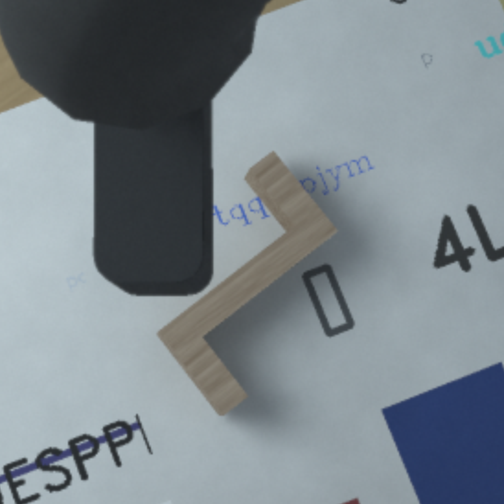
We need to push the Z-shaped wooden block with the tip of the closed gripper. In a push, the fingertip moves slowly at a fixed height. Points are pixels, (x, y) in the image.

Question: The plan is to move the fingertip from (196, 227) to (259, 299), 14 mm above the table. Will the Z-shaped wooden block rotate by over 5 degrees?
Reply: No.
